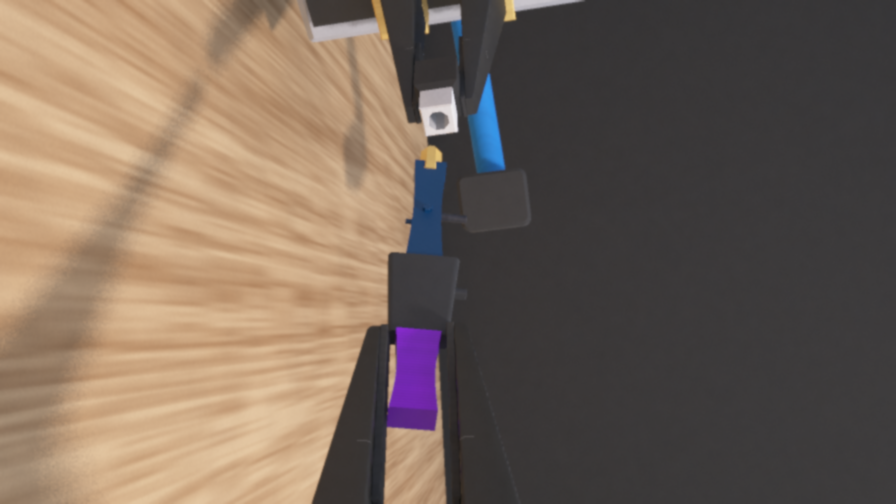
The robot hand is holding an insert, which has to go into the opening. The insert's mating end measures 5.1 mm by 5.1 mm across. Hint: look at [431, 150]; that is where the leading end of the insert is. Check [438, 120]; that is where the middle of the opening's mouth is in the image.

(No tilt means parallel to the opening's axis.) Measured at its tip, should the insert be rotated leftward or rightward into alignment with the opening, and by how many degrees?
Leftward, 2°

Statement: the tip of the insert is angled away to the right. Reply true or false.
true

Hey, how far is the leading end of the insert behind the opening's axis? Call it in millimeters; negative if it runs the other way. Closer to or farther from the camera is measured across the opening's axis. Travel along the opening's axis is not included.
+3
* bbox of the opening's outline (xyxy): [427, 111, 449, 130]
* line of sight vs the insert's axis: 34°
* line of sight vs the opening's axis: 32°
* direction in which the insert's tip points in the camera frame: [0.02, -0.67, 0.74]
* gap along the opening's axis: 10 mm
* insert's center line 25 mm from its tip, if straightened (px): [429, 214]
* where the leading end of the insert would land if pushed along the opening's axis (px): [431, 129]
